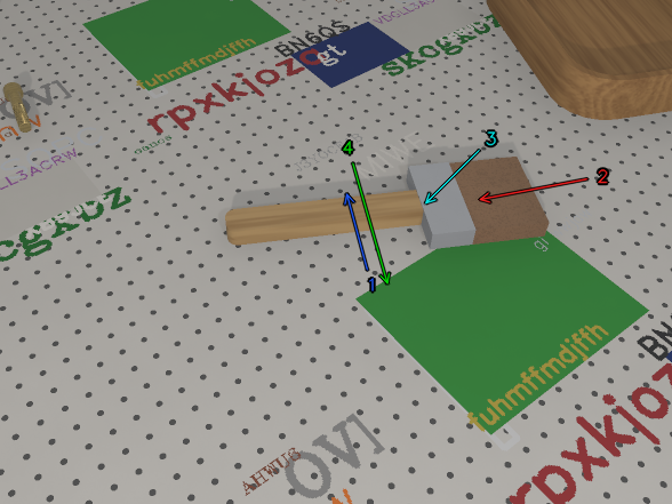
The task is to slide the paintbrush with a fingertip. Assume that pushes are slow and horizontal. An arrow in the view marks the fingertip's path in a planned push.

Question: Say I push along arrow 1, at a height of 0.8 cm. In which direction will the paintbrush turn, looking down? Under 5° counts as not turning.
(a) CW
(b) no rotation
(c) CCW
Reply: a
